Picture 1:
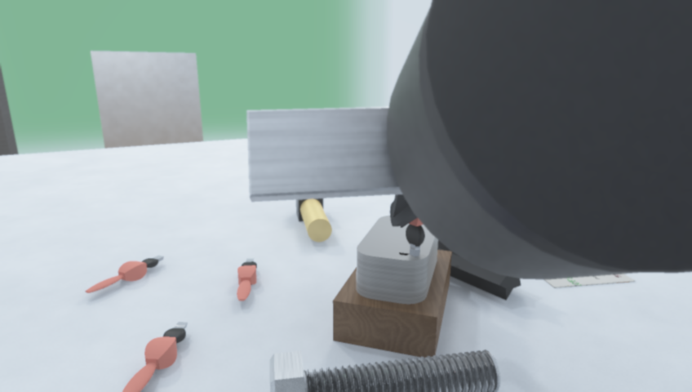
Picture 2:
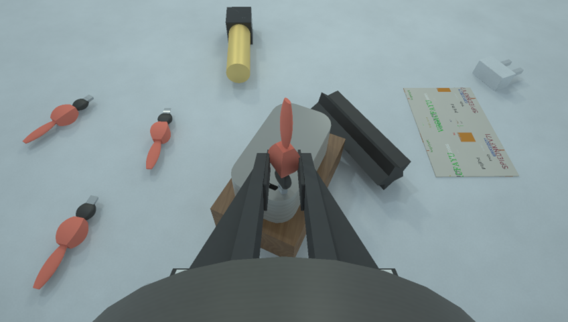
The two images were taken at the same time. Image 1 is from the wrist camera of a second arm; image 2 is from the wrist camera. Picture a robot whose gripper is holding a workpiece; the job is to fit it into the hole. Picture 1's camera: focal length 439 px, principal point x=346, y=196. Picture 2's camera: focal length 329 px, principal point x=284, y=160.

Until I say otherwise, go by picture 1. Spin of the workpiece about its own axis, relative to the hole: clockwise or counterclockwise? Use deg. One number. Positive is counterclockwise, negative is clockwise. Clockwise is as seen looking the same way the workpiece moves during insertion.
-34
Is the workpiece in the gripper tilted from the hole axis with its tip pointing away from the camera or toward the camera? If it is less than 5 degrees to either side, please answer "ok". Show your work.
If it were straight, the workpiece would be seen about 67° from end-on
It's seen about 70° from end-on
Its back end leans 70 - 67 = 3° away from the camera, so its tip points toward the camera
So: ok
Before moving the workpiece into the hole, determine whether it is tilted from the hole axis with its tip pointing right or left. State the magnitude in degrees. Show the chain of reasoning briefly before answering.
Tip at x=414, y=254
10 mm back along its center line: x=415, y=233
If it were straight, that would be at x=414, y=234
The difference has a component of 0.2 px right
At about 2.26 px/mm, that's 0.2 / 2.26 = 0.1 mm
Its back end leans asin(0.1 / 10) = 1° that way, so its tip points left
So: 1 degree left
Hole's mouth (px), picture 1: x=403, y=254
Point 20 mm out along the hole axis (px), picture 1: x=405, y=212
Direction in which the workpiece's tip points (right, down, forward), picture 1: [-0.02, 0.97, 0.22]
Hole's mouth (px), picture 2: x=273, y=187
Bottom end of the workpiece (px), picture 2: x=282, y=190
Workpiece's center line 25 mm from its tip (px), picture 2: x=284, y=155
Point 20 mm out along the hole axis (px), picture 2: x=272, y=160
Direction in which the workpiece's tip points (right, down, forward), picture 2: [-0.04, 0.64, 0.77]
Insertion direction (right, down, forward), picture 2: [-0.02, 0.61, 0.79]
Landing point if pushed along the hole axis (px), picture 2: x=282, y=191
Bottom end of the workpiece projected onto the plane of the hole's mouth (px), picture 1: x=413, y=255
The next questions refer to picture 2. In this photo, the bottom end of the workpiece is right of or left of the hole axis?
Right
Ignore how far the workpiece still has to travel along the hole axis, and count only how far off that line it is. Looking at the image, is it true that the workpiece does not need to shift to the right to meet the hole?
Yes
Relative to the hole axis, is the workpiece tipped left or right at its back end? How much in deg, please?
1 degree right
